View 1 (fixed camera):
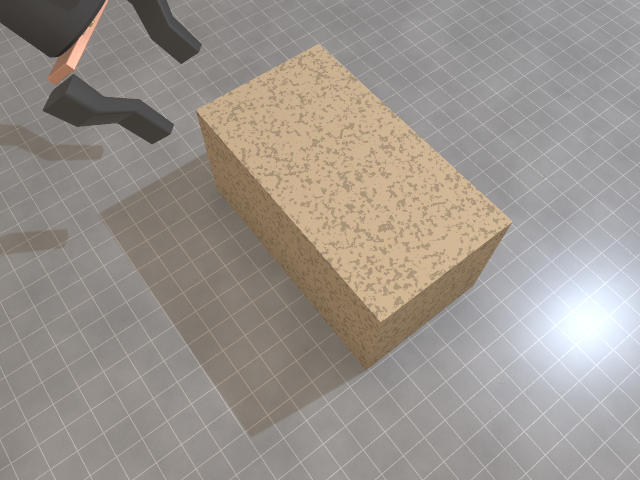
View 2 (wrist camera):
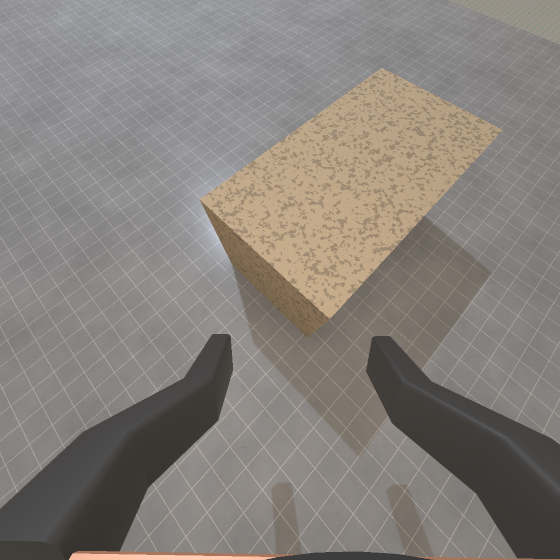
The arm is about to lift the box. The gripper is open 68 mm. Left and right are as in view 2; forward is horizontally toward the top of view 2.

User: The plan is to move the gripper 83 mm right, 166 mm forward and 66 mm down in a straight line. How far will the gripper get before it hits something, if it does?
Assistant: About 46 mm
